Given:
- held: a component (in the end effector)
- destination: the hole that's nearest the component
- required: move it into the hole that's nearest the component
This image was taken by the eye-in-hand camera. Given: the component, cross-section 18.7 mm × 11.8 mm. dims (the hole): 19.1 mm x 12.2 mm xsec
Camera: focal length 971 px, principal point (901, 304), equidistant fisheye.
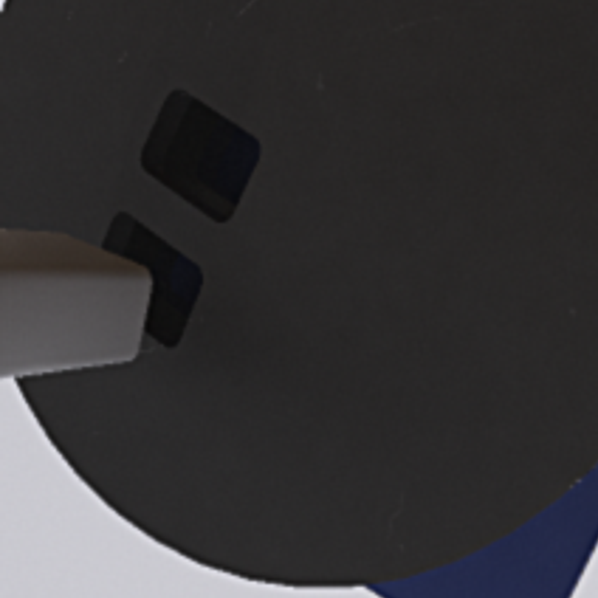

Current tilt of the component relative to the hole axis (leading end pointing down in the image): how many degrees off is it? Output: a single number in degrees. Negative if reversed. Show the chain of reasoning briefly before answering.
Leading end at (91, 295)
10 mm back along its center line: (42, 297)
If it were straight, that would be at (40, 296)
The difference has a component of 1.3 px down in the image
At about 8.85 px/mm, that's 1.3 / 8.85 = 0.1 mm
Its tail end leans asin(0.1 / 10) = 1° that way, so its leading end points up in the image
Final answer: -1
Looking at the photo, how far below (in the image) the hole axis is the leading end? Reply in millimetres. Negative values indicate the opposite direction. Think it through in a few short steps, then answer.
Leading end at (91, 295), hole at (144, 278)
Gap along the axis ≈ 11.7 mm
Pushed straight in, it lands at (144, 295)
Its miss has a component of 16.9 px down in the image
Scale that way ≈ 7.58 px/mm
Offset = 16.9 / 7.58 = 2.2 mm
Final answer: +2.2
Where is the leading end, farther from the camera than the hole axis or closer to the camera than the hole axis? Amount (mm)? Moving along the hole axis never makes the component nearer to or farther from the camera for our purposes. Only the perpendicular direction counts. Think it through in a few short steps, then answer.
Leading end at (91, 295), hole at (144, 278)
Gap along the axis ≈ 11.7 mm
Pushed straight in, it lands at (144, 295)
Its miss has a component of 0.7 px closer to the camera
Scale that way ≈ 5.37 px/mm
Offset = 0.7 / 5.37 = 0.1 mm
Final answer: 0.1 mm closer
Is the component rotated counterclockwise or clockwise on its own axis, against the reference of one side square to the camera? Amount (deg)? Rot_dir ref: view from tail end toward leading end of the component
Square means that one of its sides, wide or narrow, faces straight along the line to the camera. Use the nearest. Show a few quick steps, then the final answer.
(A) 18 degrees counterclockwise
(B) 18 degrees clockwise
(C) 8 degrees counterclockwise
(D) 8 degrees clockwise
Across its leading end, its midline runs from (83, 341) to (101, 249)
Square to the camera, that would run from (93, 344) to (91, 247)
So it's rolled about 18° clockwise
Final answer: B
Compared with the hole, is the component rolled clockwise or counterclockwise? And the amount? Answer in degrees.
12 degrees counterclockwise
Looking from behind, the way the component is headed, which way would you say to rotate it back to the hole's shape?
Clockwise.
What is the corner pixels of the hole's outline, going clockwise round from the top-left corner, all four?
(117, 205), (208, 272), (175, 354), (86, 285)
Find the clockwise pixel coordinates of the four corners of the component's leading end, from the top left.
(53, 228), (155, 271), (135, 365), (34, 319)
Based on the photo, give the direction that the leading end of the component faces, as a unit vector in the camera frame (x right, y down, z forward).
[-0.15, -0.02, 0.99]
